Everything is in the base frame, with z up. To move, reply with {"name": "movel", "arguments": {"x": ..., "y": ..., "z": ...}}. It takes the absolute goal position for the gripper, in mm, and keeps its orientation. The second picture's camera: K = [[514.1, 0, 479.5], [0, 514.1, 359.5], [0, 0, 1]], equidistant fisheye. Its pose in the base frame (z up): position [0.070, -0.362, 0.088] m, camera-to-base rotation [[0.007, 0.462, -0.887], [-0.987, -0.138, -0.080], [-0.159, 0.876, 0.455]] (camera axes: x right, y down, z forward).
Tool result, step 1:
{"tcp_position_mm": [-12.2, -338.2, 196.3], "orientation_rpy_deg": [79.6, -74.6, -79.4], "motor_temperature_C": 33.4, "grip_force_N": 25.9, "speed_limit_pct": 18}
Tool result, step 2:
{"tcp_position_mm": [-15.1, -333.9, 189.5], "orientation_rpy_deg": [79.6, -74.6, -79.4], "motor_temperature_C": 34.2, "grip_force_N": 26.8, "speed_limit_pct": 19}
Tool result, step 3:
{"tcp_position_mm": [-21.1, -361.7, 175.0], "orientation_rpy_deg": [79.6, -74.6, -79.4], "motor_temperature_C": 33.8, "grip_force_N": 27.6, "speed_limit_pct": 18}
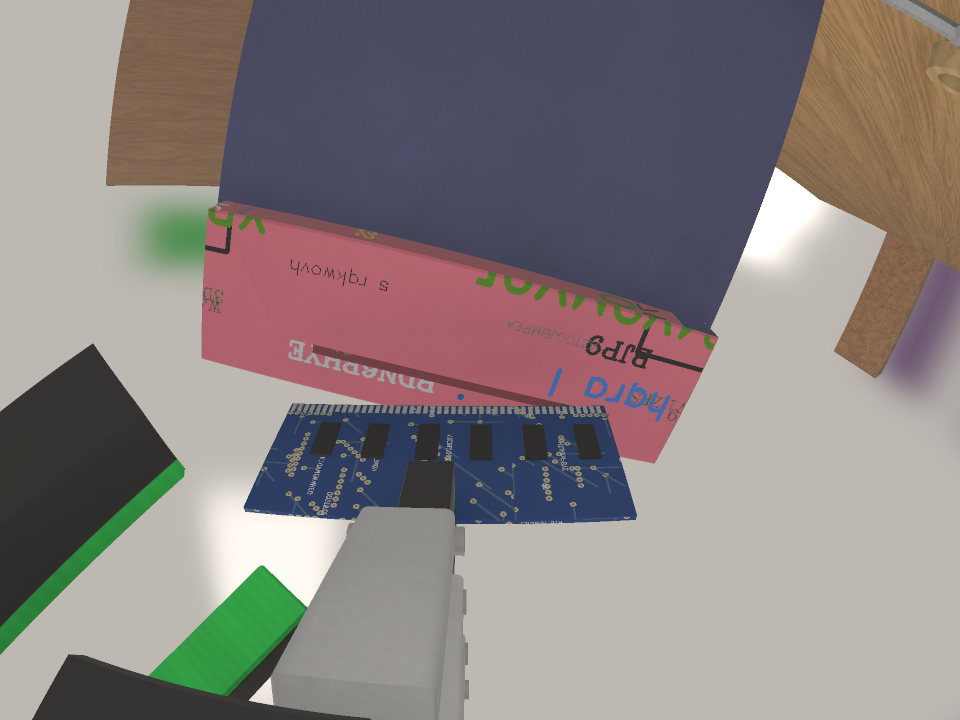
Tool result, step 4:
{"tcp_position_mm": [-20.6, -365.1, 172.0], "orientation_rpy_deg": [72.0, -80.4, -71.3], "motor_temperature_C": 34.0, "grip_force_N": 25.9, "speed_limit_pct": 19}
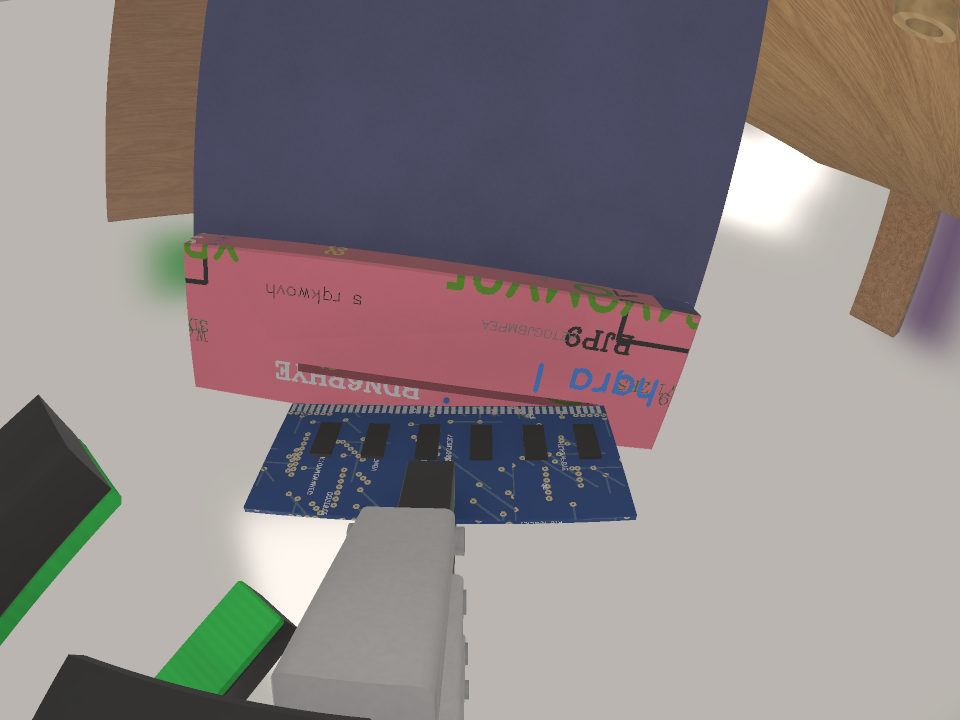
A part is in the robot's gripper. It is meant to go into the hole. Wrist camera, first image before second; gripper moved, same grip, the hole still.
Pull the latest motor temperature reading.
34.0 C
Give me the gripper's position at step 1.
[-12.2, -338.2, 196.3]
